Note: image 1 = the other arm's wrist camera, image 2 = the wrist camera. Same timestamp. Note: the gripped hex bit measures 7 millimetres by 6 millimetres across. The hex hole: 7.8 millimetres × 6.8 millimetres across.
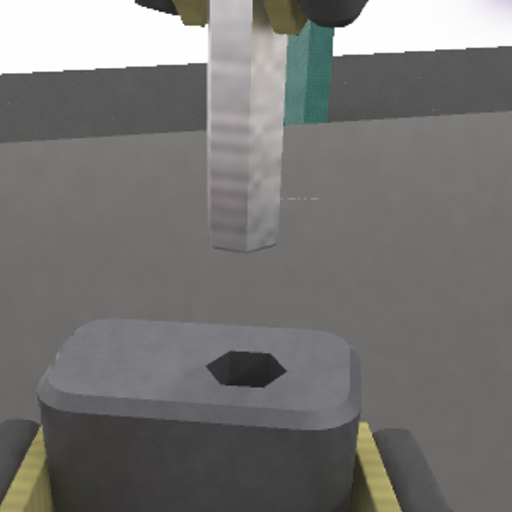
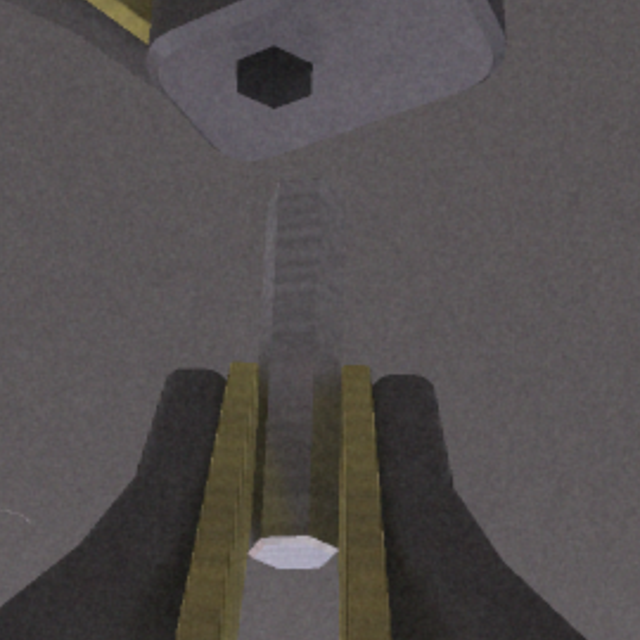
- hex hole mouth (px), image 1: [246, 368]
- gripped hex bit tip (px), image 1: [242, 242]
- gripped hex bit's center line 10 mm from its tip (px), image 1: [244, 127]
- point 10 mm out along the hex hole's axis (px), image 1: [248, 267]
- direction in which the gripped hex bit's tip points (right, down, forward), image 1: [0.02, 0.82, 0.57]
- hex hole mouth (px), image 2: [274, 78]
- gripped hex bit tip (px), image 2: [306, 198]
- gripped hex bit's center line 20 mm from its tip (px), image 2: [298, 398]
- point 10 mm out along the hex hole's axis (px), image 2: [269, 166]
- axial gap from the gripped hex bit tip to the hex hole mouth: 10.6 mm
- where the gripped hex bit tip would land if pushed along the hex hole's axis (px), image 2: [309, 106]
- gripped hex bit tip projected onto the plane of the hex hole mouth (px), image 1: [239, 345]
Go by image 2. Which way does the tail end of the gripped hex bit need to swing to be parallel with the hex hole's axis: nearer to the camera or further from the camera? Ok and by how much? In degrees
0 deg
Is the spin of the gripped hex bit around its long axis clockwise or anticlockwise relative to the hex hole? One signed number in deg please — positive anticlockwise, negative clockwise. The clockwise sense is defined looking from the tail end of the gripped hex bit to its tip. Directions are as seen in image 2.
-17
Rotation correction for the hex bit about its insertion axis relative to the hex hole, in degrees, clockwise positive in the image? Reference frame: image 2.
-17
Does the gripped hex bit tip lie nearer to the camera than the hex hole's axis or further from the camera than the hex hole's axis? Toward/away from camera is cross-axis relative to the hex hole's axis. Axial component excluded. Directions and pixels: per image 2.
further
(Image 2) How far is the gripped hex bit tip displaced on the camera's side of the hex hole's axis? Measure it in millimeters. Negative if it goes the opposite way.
-3.4
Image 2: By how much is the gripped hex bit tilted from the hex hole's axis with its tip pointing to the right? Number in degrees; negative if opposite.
0
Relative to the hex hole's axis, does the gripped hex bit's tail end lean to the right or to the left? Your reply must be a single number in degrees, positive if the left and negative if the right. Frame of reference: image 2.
0
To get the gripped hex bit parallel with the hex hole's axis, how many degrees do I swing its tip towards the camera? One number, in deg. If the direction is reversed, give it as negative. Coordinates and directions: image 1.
0
